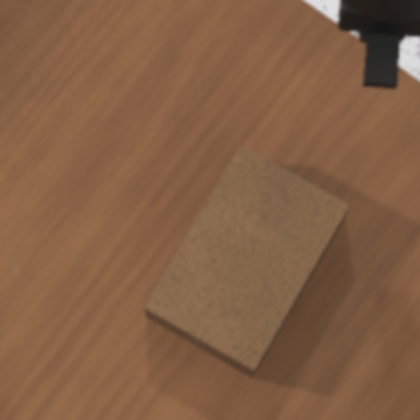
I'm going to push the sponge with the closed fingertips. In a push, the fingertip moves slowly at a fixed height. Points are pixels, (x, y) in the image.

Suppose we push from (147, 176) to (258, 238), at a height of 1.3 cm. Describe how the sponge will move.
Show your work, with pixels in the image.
In the image, it goes mostly right.
The center of mass is at (246, 261).
The push's line passes above the center of mass.
Pushing right, above the center of mass, turns it clockwise.
Answer: It slides, and turns clockwise by about 20° (seen from above).
